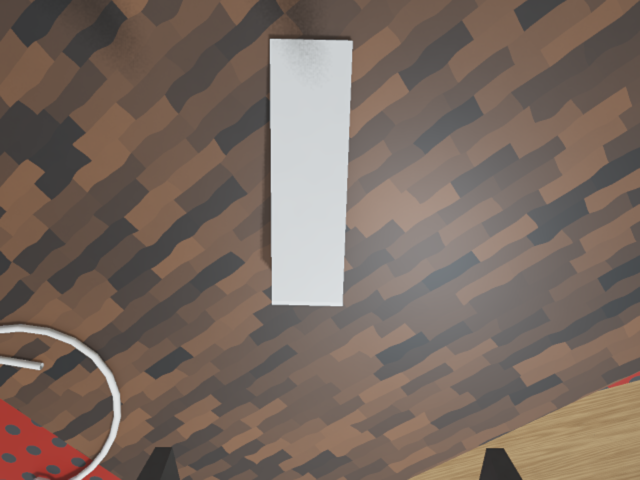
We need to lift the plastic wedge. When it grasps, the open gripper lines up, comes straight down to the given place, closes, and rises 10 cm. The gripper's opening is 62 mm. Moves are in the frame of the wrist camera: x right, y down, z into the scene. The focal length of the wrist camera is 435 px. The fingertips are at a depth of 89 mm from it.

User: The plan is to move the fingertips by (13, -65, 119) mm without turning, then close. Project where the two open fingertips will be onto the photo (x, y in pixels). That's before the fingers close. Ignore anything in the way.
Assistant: (285, 202) and (415, 201)

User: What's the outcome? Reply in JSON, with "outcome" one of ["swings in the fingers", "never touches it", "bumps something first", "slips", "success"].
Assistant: {"outcome": "bumps something first"}
